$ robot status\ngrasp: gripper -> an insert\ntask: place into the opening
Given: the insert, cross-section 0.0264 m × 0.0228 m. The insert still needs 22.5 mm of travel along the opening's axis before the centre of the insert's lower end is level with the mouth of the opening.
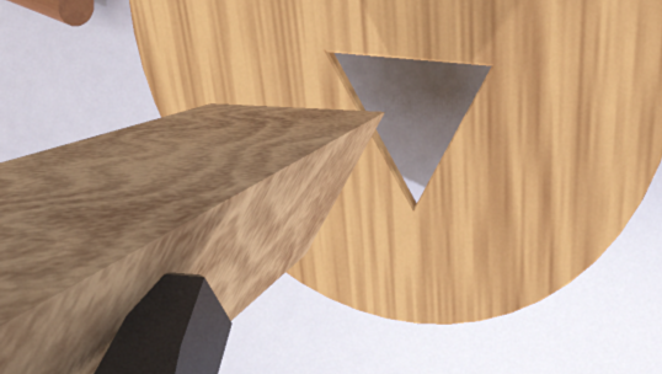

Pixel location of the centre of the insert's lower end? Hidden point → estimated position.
[303, 157]
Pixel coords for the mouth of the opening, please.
[408, 111]
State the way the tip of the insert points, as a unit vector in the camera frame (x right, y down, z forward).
[0.10, -0.30, 0.95]
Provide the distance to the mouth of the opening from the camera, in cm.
12.8 cm
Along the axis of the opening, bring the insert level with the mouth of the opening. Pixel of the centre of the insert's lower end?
[381, 120]
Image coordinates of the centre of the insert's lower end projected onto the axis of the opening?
[333, 147]
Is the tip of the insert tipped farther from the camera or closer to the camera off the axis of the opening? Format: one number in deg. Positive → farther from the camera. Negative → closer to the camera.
16.3
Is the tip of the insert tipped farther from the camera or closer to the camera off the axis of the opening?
farther
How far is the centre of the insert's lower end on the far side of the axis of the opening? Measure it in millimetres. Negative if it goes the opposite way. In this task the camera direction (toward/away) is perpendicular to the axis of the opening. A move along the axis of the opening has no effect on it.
6
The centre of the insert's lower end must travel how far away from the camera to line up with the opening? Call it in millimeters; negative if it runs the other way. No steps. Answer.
-6
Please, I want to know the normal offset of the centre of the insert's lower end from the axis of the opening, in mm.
6
